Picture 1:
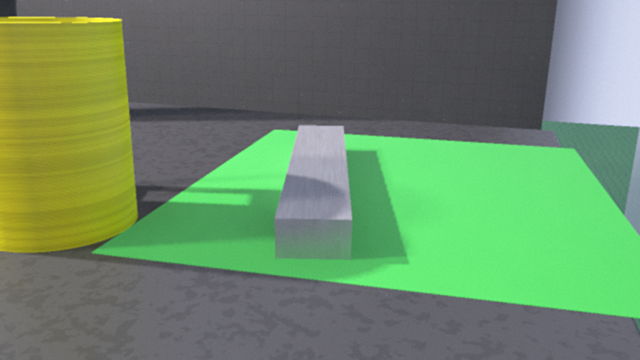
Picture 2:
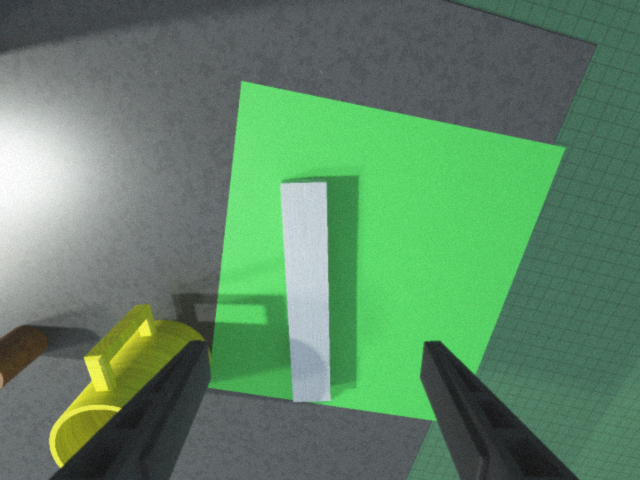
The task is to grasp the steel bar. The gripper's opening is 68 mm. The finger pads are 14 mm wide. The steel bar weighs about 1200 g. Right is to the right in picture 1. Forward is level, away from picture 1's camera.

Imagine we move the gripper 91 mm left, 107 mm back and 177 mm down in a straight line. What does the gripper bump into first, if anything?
The mug
